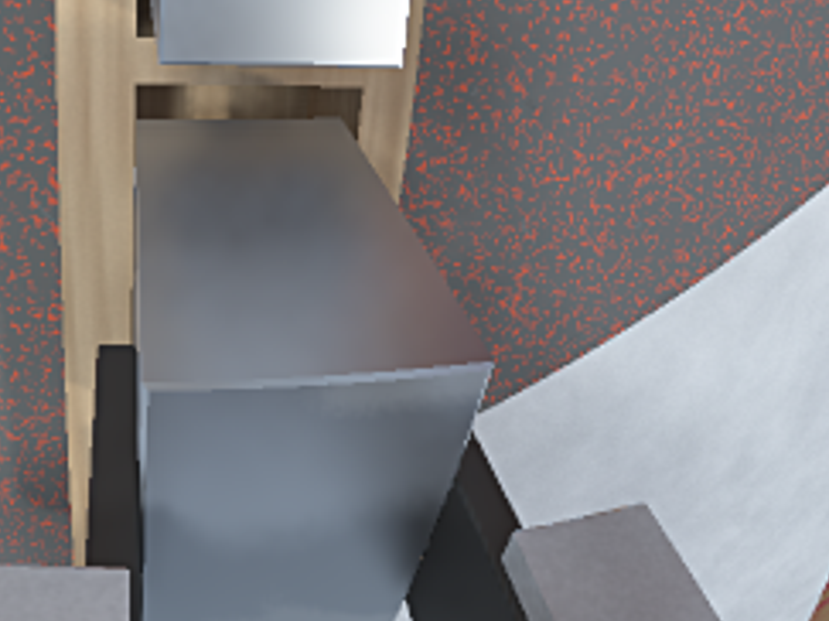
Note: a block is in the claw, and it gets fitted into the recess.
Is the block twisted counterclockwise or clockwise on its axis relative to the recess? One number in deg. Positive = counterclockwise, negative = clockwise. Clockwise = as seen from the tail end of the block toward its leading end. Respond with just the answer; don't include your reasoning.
1
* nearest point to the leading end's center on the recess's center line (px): (242, 276)
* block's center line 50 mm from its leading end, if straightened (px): (275, 504)
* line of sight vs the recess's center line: 32 deg
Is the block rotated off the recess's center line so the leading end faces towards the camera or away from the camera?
towards
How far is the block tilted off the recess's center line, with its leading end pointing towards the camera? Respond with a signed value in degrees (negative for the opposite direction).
2
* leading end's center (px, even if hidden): (229, 281)
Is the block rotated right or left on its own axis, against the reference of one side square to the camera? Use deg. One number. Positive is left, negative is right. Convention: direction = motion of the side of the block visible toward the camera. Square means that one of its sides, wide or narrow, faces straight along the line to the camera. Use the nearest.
-13
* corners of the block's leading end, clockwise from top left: (139, 120), (336, 120), (298, 404), (137, 409)
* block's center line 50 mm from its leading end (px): (273, 513)
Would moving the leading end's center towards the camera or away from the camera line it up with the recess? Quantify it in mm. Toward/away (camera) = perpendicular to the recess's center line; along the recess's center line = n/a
towards, 0.4 mm
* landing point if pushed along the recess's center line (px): (226, 268)
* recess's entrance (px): (238, 263)
